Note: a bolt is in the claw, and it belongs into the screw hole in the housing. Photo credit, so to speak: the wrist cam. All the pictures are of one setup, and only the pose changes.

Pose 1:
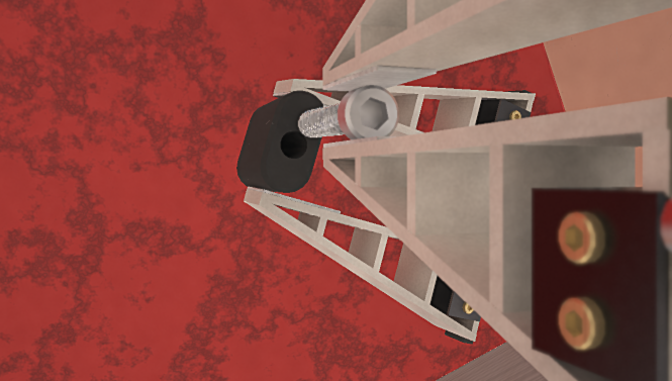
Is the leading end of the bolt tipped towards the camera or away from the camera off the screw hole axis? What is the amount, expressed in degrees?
Away, 2.3°
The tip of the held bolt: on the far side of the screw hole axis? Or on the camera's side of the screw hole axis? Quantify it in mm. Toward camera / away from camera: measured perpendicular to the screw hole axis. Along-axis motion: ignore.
Far side, 6 mm
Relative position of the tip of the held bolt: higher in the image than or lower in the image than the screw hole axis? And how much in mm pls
Higher, 5 mm
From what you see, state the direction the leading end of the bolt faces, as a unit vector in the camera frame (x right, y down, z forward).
[-0.28, -0.04, 0.96]

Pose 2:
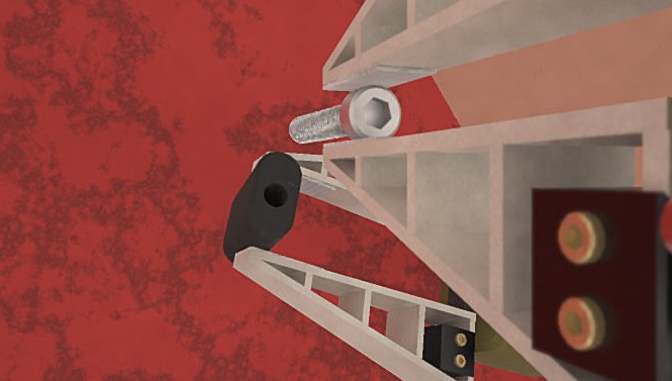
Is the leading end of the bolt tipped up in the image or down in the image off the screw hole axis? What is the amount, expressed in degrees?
Up, 21.1°
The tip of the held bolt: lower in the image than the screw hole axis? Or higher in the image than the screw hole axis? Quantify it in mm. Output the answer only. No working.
Higher, 9 mm
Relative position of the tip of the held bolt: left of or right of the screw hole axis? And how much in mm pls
Left, 1 mm
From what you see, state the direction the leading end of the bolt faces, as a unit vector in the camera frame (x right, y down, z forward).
[-0.35, -0.01, 0.94]

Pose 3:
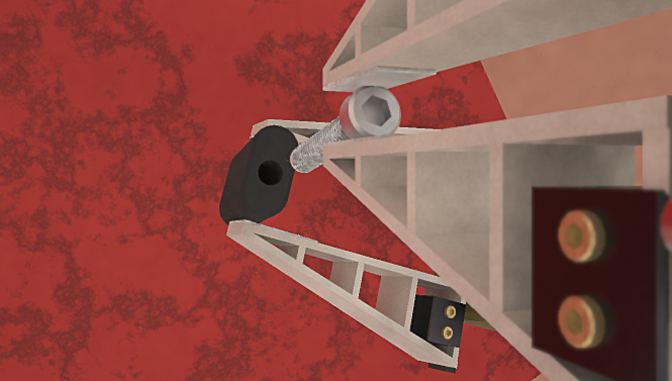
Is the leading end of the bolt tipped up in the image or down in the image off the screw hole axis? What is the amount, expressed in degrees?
0.0°
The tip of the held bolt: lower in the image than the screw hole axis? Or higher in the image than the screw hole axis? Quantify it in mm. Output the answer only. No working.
0 mm
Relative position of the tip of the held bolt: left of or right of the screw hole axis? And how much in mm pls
Right, 4 mm
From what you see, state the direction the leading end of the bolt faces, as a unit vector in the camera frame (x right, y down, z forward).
[-0.34, 0.17, 0.93]

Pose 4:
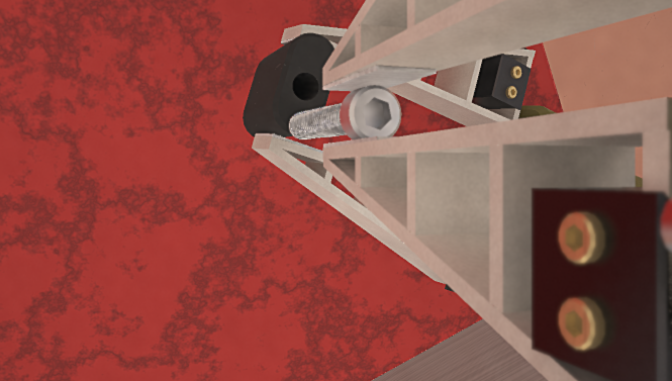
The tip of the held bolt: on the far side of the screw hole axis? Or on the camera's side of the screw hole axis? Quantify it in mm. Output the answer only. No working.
Camera's side, 5 mm
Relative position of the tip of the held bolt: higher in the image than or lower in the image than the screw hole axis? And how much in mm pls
Lower, 11 mm
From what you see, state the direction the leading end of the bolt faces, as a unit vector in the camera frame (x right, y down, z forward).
[-0.35, -0.03, 0.94]

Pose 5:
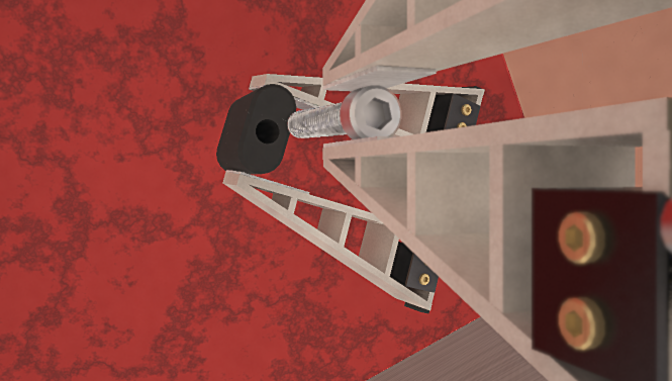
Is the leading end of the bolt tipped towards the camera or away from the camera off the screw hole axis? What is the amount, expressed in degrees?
Towards, 0.2°
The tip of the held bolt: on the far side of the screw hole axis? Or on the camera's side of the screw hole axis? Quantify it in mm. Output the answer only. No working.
Far side, 2 mm
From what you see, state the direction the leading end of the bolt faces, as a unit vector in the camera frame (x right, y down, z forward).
[-0.36, -0.04, 0.93]

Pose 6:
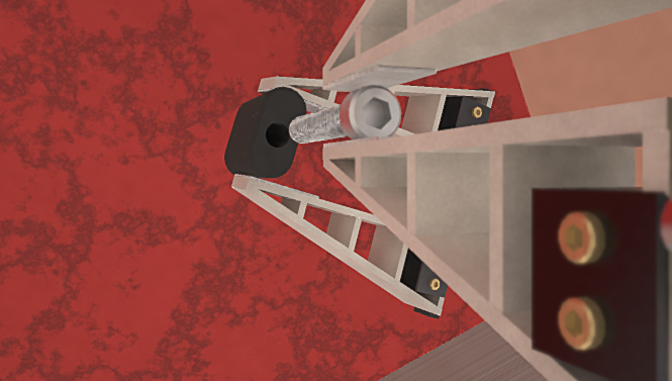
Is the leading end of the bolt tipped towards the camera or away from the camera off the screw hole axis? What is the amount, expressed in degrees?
0.0°
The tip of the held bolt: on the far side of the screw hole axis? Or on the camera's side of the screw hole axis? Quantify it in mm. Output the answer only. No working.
0 mm
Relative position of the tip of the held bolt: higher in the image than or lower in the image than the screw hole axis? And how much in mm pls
0 mm
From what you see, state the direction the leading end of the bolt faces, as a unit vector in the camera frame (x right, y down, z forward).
[-0.35, -0.01, 0.94]

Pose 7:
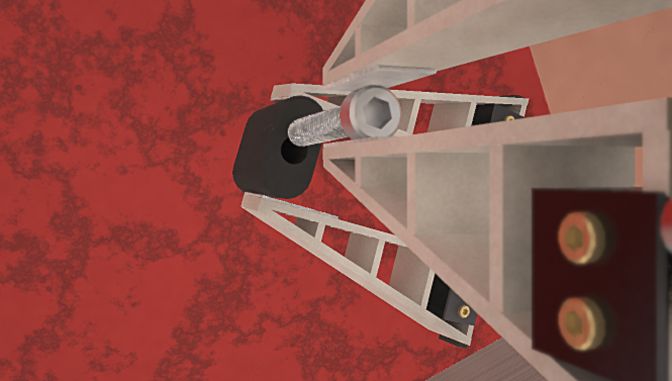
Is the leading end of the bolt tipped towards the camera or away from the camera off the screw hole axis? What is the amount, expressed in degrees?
Towards, 0.6°
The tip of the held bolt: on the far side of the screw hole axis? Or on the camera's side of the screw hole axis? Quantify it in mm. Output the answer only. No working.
Far side, 3 mm
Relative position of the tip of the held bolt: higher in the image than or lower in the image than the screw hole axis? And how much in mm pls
Higher, 5 mm
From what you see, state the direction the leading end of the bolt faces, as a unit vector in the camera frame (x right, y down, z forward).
[-0.35, 0.01, 0.94]

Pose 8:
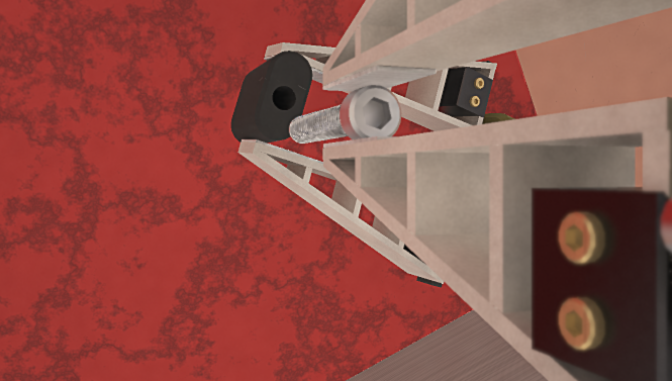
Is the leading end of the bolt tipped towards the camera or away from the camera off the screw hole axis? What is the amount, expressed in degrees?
0.0°
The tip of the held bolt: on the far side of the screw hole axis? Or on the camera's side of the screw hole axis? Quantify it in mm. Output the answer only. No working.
Camera's side, 7 mm
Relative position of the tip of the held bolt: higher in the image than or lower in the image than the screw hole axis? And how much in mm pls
Lower, 11 mm
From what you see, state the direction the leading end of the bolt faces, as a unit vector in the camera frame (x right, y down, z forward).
[-0.35, -0.01, 0.94]
